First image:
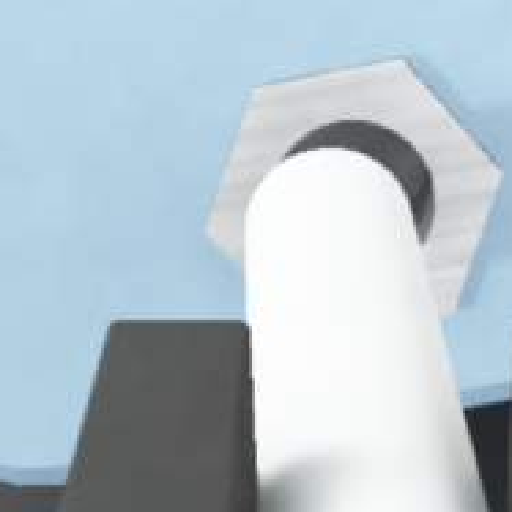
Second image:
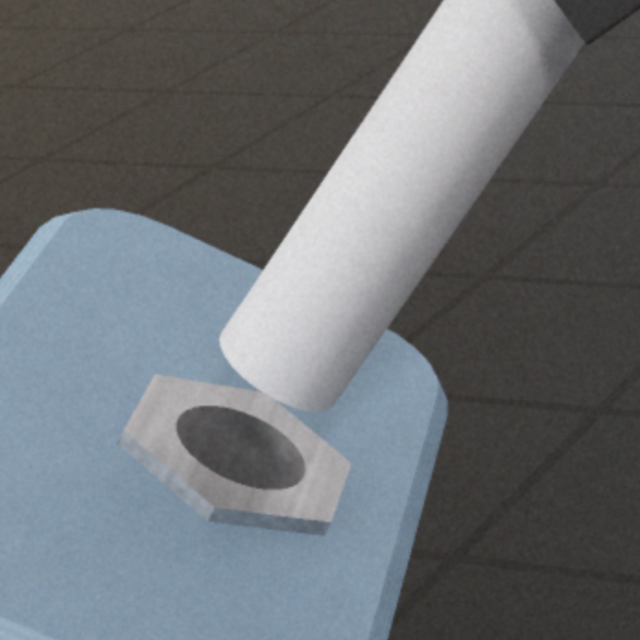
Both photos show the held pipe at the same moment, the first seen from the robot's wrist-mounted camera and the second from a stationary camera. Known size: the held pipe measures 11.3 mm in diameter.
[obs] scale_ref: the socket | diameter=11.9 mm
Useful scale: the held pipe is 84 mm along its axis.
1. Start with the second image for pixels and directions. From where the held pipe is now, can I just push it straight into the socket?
No. Swing the held pipe's rear end 7 degrees left and 3 degrees toward the camera, pivoting on its leading end. Shift the held pipe 1.5 mm away from the camera. Then slide it straight in.
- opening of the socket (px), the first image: [353, 201]
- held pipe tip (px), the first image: [329, 228]
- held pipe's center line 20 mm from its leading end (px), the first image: [343, 334]
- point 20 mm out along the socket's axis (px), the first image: [348, 261]
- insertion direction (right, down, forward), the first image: [0.02, -0.11, 0.99]
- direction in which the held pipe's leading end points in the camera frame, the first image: [-0.04, -0.23, 0.97]
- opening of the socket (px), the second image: [241, 447]
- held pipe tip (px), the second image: [278, 368]
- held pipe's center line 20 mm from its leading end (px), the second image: [404, 183]
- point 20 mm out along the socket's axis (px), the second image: [335, 258]
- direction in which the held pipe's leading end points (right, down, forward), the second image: [-0.57, 0.78, 0.25]
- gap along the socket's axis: 9.1 mm
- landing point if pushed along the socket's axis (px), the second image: [236, 453]
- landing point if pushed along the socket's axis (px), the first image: [332, 203]
